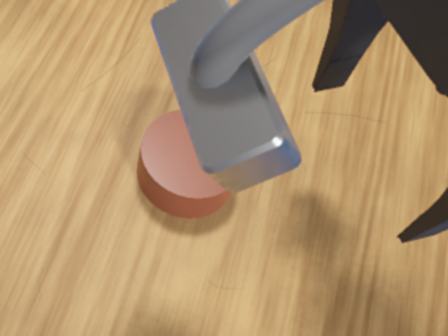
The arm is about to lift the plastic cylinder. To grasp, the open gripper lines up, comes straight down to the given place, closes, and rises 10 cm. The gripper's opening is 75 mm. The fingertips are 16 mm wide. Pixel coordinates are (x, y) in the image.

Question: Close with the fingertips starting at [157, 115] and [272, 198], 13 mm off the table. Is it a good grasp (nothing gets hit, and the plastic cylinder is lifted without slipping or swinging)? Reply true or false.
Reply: true
